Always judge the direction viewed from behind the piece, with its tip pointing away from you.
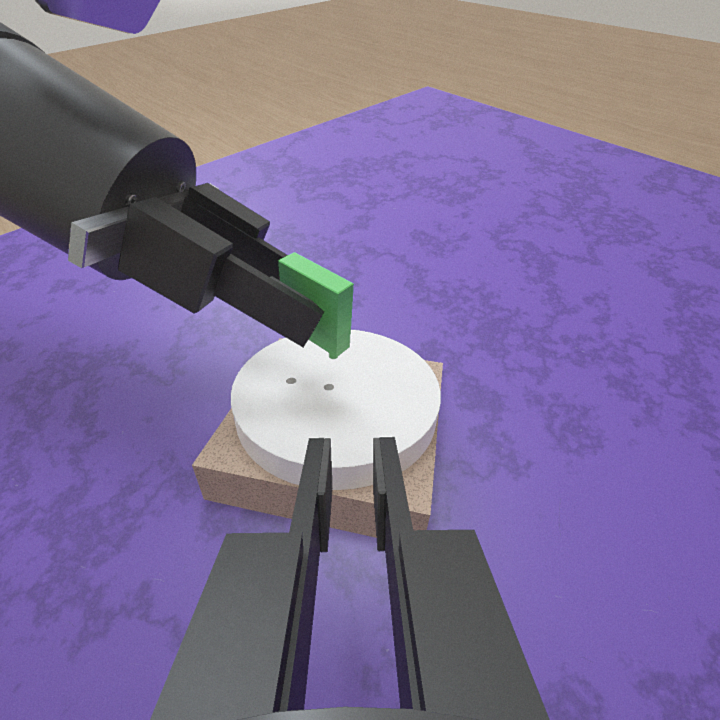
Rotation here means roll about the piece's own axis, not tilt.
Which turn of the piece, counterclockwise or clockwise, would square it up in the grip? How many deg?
counterclockwise, 27°
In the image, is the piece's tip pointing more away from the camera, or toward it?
away
